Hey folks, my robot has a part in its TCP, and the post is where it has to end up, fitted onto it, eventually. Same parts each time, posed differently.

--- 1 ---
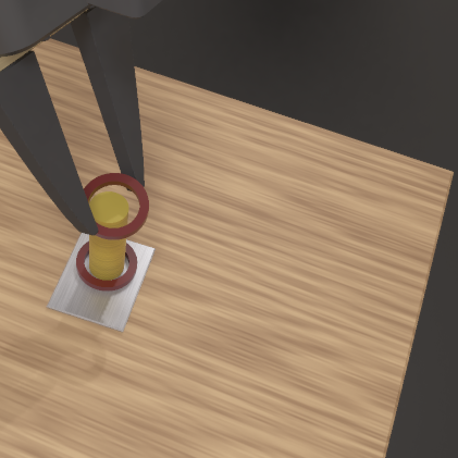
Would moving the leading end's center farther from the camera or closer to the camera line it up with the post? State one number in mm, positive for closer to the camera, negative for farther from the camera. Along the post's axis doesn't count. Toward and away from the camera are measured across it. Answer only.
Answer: -5.4
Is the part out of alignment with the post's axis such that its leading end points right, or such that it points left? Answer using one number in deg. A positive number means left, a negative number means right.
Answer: -3
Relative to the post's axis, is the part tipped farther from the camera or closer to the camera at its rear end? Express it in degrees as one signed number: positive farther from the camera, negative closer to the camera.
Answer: -13
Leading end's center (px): (114, 208)

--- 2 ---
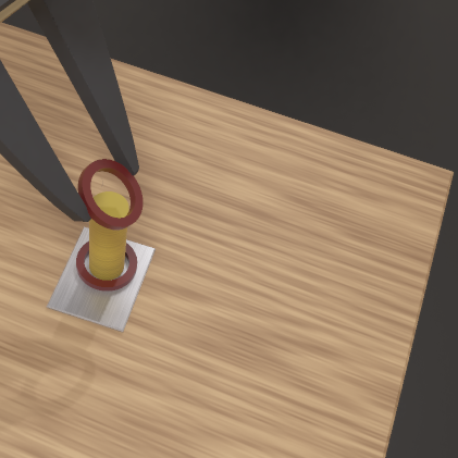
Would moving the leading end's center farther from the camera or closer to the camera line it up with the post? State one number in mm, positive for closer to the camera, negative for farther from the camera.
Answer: -9.3
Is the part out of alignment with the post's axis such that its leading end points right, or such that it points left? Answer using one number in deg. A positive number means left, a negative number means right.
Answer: 32
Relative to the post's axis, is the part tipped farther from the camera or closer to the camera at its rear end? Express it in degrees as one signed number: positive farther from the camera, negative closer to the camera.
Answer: -10
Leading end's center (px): (108, 196)

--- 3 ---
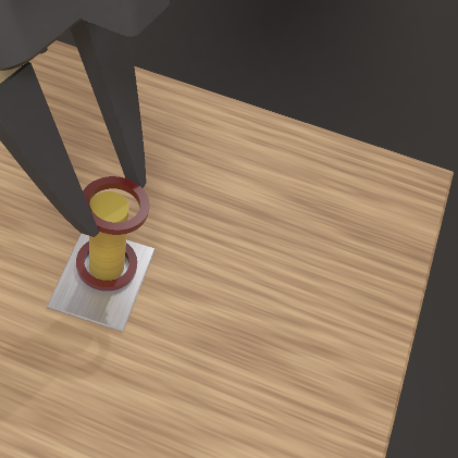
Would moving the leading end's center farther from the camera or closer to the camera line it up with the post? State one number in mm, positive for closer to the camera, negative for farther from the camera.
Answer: -2.1
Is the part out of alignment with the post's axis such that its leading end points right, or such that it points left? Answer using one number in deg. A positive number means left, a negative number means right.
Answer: 2
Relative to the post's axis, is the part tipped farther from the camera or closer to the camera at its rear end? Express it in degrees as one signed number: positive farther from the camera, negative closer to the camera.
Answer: 2
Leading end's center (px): (114, 207)

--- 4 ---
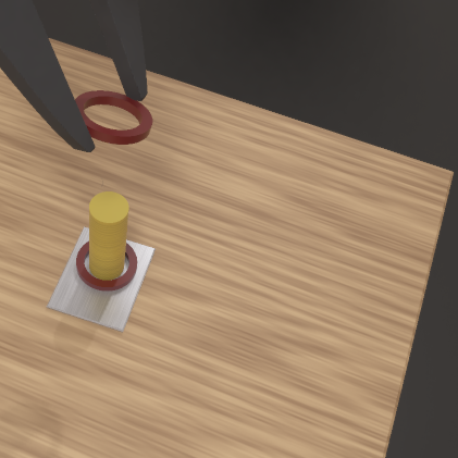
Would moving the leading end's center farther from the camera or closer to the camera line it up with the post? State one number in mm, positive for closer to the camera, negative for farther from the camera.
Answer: -4.1
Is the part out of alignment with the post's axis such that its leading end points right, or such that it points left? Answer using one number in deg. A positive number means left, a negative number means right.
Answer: 9
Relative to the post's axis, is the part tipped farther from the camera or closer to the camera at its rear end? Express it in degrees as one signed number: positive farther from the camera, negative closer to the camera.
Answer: 14
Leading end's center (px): (111, 121)

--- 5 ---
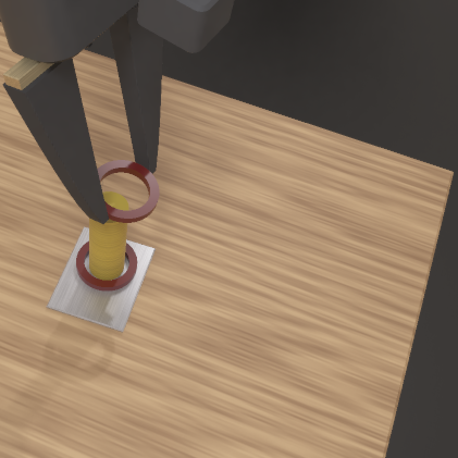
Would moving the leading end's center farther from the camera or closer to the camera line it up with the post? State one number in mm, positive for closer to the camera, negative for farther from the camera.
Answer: 2.1
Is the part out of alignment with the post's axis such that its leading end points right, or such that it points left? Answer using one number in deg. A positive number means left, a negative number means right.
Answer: 6
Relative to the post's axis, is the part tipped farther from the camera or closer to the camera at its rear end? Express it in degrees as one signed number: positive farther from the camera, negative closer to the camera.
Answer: -4
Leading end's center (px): (123, 193)

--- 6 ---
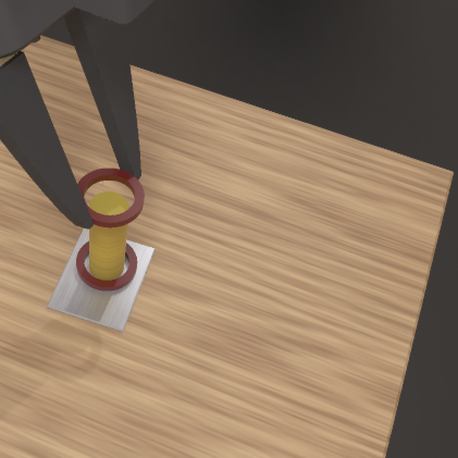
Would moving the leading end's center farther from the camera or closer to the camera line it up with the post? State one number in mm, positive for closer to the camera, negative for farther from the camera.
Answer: 0.0
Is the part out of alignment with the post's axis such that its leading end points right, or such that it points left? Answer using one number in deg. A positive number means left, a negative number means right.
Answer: 0
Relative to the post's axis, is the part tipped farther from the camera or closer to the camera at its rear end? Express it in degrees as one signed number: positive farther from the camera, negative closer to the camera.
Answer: 0
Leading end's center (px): (109, 200)

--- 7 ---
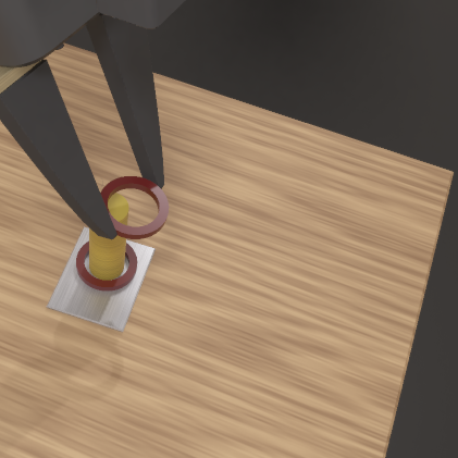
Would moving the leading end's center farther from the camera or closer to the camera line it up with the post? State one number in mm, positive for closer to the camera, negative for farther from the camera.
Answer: -8.9
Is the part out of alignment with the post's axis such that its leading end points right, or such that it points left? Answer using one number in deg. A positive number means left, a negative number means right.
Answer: 4
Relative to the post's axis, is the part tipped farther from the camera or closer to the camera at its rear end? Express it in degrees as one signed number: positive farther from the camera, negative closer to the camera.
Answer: -3
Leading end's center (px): (132, 209)

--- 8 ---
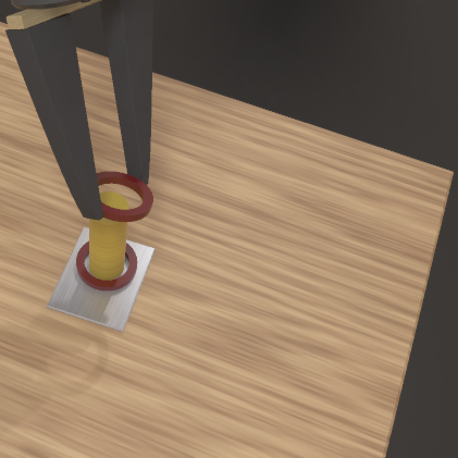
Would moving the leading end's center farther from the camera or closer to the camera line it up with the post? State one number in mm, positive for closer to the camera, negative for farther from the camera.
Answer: -3.1
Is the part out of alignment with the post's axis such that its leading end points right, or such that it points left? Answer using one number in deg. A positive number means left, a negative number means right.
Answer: 9
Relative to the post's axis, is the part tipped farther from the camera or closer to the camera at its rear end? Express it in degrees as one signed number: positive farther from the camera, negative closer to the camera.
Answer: 14
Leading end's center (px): (117, 199)
